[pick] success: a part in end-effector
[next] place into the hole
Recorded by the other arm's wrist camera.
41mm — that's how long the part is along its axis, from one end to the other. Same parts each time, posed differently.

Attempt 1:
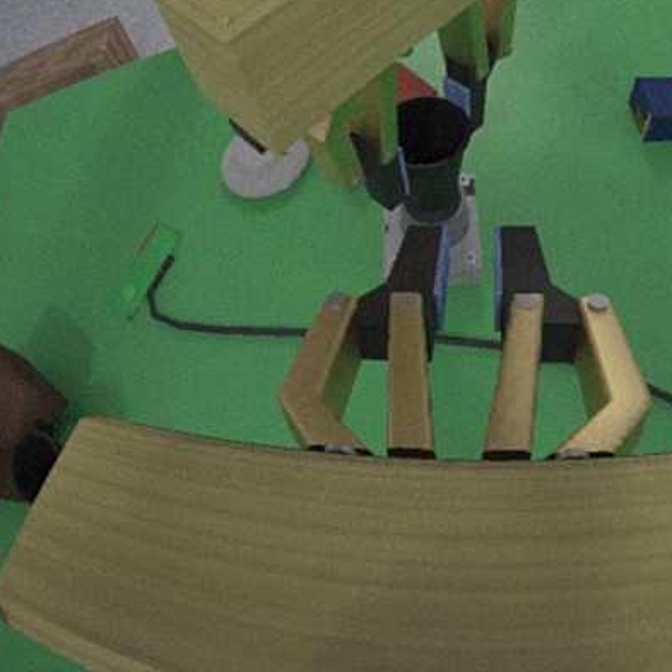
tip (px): (431, 189)
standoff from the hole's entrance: 0.77 cm

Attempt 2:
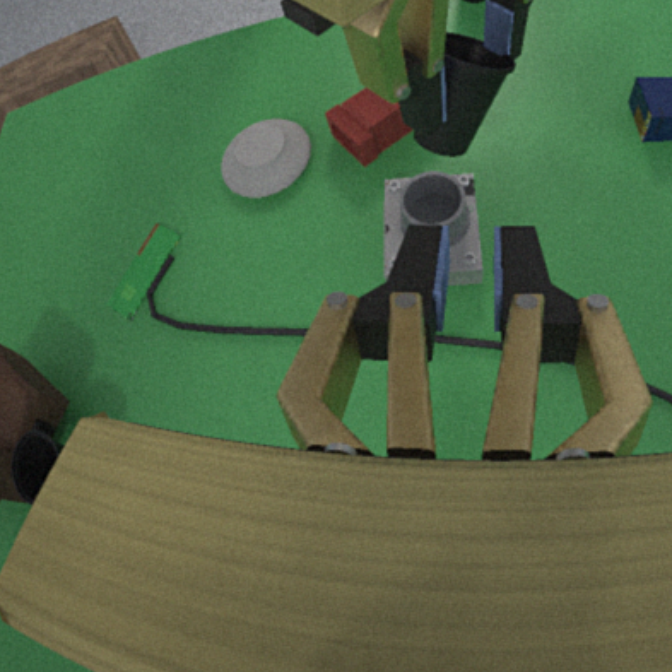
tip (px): (440, 141)
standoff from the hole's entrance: 3.35 cm

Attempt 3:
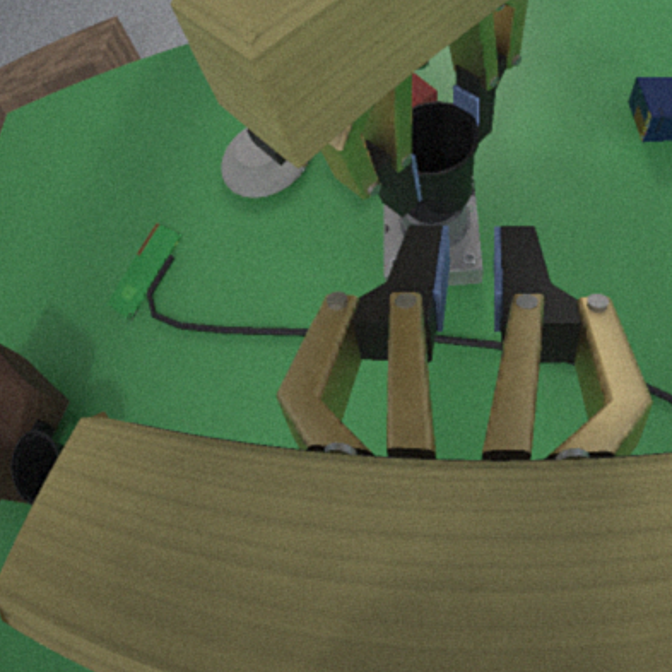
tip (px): (446, 191)
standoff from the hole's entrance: 0.33 cm
